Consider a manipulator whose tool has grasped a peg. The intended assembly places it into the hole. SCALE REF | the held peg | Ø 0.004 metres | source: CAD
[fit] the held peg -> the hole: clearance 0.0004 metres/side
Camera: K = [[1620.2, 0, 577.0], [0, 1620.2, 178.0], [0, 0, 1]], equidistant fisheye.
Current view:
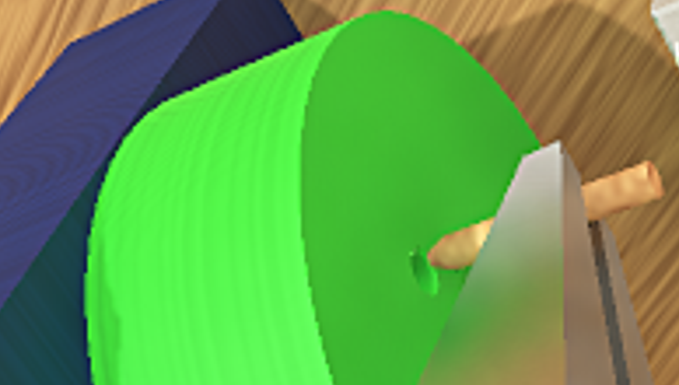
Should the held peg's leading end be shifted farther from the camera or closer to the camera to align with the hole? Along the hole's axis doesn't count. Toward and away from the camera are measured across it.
Closer

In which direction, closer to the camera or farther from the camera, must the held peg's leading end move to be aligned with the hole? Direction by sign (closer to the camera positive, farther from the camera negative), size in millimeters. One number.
2.3

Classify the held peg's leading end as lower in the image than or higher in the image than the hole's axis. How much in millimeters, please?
1.0 mm higher

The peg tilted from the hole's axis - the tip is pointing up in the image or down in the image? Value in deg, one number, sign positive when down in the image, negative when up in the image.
0

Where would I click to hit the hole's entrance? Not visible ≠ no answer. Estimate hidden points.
(425, 272)

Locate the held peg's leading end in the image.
(431, 259)

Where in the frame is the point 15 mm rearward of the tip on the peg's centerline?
(552, 216)

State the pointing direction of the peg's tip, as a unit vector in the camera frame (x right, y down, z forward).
[-0.89, 0.32, 0.32]

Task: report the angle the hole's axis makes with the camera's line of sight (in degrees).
65

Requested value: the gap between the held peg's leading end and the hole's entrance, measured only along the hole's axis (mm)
0.1

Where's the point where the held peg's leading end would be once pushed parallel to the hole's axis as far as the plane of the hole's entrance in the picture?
(430, 260)
